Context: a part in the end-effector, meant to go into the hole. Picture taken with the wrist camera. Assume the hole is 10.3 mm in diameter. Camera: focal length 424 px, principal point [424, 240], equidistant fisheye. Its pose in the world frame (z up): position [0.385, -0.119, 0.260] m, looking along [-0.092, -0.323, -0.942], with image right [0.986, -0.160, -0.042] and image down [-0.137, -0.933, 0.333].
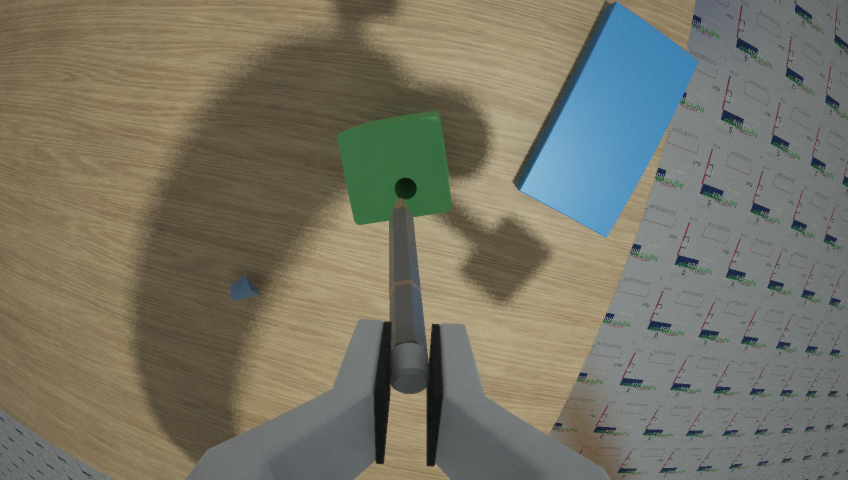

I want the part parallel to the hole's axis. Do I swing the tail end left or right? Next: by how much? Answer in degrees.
6° left

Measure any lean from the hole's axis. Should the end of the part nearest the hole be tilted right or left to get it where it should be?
right

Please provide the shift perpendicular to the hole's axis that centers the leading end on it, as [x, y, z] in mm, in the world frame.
[1.3, 0.0, 0.0]

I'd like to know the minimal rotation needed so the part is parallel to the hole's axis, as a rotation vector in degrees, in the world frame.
[-12, -5, 0]

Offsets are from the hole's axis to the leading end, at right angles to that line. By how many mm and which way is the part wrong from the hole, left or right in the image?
1 mm left

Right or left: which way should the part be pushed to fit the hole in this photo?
It should be pushed to the right.

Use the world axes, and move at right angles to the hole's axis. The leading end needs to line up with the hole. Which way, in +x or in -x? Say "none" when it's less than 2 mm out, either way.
none

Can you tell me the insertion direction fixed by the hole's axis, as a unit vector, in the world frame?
[0.00, 0.00, -1.00]

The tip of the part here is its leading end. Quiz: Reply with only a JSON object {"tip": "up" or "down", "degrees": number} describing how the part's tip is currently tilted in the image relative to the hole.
{"tip": "up", "degrees": 12}
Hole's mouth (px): [405, 188]
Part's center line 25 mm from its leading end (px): [401, 224]
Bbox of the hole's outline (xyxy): [394, 177, 416, 199]
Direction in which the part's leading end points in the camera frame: [-0.07, -0.51, 0.85]
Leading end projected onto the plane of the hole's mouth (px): [402, 189]
